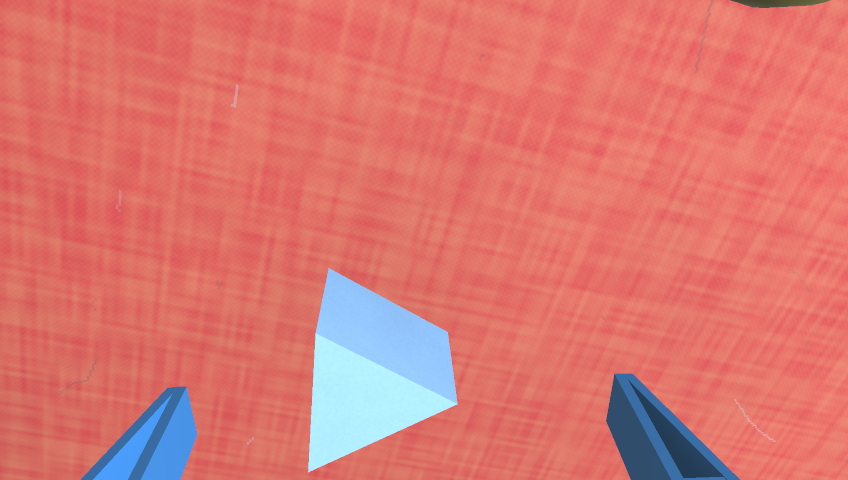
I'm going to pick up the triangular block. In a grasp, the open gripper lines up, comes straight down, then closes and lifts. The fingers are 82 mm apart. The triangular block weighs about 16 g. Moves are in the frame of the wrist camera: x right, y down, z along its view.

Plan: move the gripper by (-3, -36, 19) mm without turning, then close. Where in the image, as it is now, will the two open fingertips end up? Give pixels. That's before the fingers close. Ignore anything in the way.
(212, 227) and (573, 220)

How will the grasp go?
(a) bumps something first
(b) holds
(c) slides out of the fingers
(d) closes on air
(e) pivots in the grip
d

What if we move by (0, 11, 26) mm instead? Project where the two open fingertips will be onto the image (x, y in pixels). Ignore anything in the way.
(235, 425) and (576, 414)

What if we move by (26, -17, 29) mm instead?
(345, 308) and (678, 300)
